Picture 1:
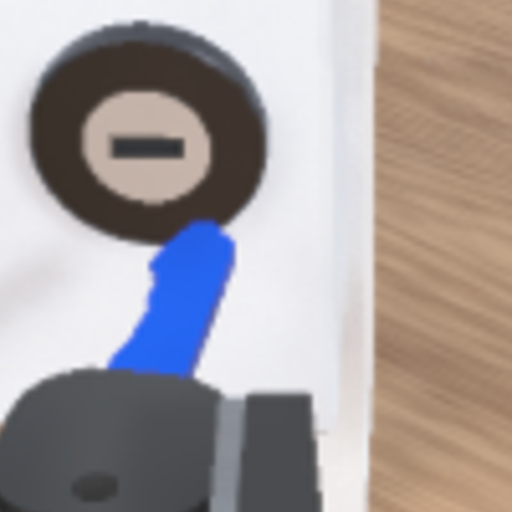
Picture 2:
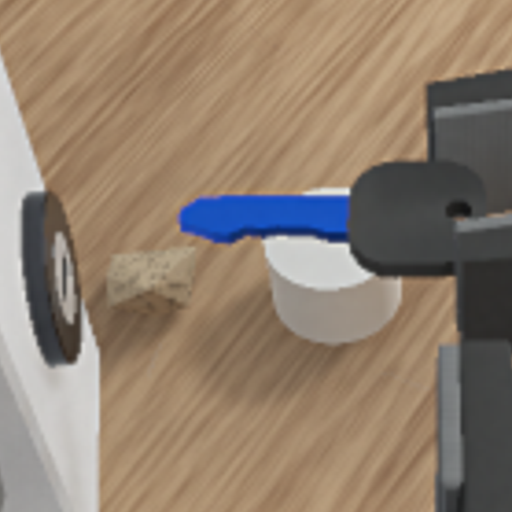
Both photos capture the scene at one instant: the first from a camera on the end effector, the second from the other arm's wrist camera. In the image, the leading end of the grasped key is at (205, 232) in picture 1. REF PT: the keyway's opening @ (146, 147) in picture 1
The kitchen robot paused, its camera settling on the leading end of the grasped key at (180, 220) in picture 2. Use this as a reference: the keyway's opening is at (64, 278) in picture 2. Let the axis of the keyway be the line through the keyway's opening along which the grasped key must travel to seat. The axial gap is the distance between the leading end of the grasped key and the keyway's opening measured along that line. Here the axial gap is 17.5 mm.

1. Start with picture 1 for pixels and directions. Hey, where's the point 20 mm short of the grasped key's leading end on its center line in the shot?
(157, 351)
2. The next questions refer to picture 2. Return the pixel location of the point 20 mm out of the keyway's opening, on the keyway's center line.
(199, 264)
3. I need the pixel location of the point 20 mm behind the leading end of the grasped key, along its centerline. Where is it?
(313, 219)
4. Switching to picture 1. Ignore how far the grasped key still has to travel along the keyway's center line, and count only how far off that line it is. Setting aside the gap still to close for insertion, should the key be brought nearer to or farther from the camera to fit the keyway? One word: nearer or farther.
farther
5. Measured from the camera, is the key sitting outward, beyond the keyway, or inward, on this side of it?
Inward
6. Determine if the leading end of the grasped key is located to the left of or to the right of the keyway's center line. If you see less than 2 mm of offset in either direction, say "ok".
right
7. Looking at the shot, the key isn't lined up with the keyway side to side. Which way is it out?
Right
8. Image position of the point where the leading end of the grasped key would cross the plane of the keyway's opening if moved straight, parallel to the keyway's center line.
(221, 140)
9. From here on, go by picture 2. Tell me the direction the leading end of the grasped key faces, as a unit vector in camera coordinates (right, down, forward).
[-1.00, 0.00, 0.05]
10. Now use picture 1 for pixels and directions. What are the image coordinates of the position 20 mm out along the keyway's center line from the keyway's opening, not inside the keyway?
(123, 254)
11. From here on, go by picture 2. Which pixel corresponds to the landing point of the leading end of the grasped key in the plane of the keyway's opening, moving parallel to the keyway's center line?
(64, 232)
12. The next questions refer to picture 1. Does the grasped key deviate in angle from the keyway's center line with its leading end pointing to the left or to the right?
right
